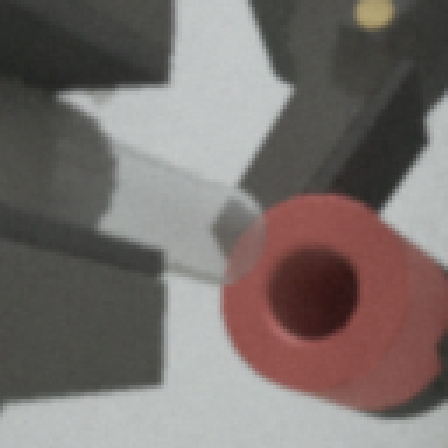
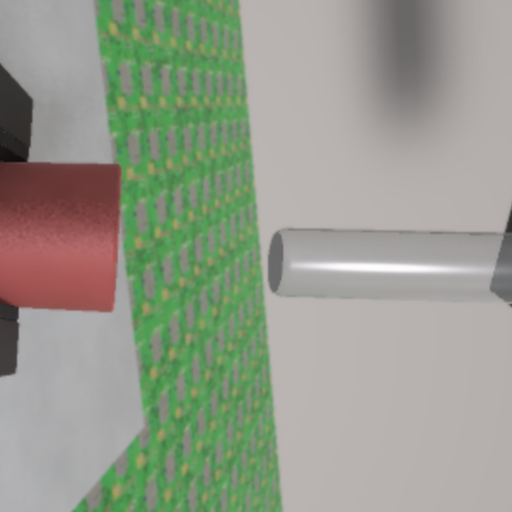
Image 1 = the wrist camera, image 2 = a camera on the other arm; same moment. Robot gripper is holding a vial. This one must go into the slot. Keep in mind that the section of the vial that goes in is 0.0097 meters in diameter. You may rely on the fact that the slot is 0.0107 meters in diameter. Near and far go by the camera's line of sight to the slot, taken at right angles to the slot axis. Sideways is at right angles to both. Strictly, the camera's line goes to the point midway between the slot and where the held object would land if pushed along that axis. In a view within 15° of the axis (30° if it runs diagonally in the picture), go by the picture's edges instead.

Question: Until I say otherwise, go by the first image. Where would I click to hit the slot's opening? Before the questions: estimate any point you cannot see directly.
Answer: (312, 292)
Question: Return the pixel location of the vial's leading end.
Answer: (223, 236)
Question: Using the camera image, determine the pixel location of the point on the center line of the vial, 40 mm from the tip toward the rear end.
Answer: (27, 170)
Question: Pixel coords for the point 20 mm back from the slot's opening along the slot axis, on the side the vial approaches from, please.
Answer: (249, 260)
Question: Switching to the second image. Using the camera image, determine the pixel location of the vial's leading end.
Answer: (275, 262)
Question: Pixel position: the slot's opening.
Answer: (117, 239)
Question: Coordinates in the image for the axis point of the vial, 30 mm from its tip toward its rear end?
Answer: (499, 268)
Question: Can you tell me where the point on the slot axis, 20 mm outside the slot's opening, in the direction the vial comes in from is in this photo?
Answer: (257, 243)
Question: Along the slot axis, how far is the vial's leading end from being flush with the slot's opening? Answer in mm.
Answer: 22.4 mm
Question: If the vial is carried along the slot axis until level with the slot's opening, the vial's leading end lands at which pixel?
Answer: (116, 256)
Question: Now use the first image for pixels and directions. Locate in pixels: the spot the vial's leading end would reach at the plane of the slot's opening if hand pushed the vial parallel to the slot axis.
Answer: (295, 275)
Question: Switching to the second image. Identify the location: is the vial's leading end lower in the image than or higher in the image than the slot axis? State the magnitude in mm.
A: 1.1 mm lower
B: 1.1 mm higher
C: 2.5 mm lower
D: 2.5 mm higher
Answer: C
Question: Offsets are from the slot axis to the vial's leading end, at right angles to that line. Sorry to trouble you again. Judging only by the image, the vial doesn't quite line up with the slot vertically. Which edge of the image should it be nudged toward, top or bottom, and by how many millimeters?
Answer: Top, 2.5 mm
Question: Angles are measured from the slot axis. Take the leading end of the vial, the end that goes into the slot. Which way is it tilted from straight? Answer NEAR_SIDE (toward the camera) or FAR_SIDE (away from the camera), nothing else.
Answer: NEAR_SIDE
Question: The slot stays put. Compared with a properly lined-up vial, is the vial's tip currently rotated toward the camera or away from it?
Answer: The tip is rotated 3.8° toward the camera.
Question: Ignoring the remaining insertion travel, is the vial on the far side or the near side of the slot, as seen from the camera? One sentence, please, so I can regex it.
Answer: It is on the near side.
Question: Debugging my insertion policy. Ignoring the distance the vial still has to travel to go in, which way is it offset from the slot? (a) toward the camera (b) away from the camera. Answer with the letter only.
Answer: a
